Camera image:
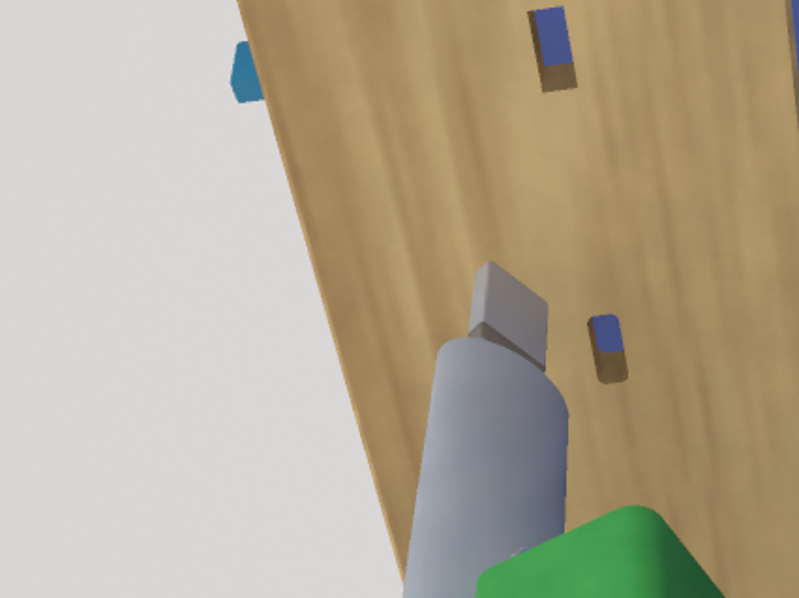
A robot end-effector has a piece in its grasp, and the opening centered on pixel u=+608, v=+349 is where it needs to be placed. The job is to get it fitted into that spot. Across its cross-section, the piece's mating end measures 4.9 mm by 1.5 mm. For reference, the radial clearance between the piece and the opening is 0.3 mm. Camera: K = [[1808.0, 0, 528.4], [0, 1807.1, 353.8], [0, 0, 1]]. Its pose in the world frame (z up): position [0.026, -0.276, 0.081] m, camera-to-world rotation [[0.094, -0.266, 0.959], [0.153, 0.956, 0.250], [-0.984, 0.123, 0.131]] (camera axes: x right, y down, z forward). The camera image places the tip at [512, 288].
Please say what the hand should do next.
Turn the piece 38.8° clockwise, as seen from its tail end. Shift the piece 6.3 mm right and 9.4 mm farther from the camera. Then guide it straight in.
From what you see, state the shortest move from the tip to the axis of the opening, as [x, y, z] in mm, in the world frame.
[3.4, 9.9, -4.2]
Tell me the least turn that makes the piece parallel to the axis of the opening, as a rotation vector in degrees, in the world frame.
[0, 0, 0]
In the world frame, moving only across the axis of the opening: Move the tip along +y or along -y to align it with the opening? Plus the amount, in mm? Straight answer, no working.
+y, 9.9 mm
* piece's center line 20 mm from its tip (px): [494, 494]
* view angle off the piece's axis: 32.1°
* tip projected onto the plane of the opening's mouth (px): [518, 223]
